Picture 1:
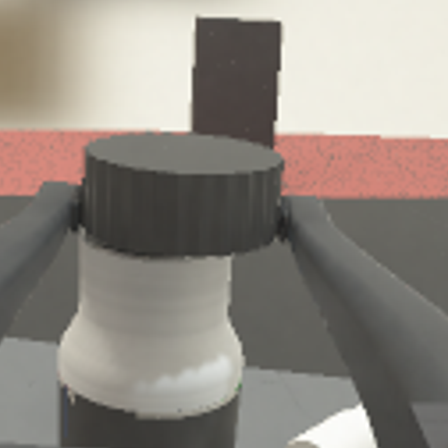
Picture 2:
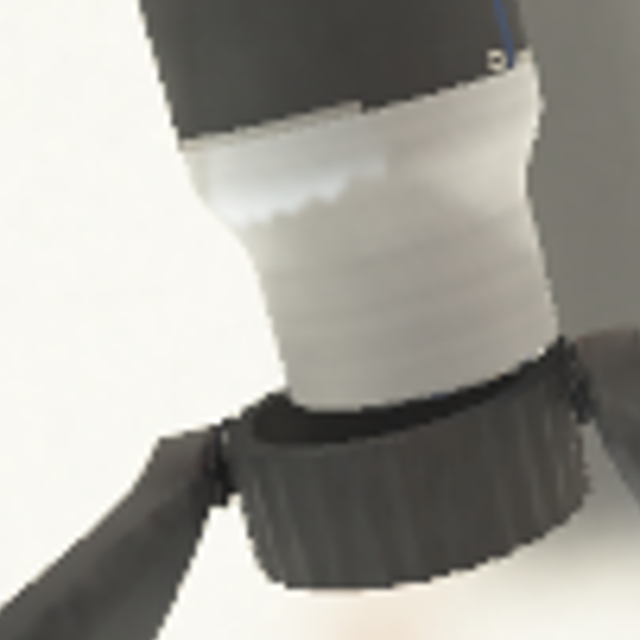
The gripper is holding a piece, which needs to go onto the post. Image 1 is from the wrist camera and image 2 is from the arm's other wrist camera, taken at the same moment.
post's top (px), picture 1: (157, 233)
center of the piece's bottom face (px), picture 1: (179, 226)
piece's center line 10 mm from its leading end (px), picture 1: (182, 171)
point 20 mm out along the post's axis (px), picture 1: (162, 123)
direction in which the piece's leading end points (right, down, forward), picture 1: [-0.05, 0.95, 0.30]
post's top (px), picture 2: (424, 364)
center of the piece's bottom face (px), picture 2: (390, 391)
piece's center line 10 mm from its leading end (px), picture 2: (414, 484)
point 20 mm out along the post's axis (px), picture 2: (471, 549)
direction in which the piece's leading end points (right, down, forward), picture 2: [-0.25, -0.92, -0.29]
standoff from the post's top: 1.7 mm
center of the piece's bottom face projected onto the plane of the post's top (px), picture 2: (386, 375)
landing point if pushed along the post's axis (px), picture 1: (179, 235)
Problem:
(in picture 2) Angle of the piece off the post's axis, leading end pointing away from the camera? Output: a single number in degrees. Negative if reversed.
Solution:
-1
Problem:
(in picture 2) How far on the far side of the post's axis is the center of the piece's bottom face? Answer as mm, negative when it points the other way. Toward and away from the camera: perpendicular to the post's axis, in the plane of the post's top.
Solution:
-0.1
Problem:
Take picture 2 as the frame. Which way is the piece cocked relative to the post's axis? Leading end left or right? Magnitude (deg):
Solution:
0 deg
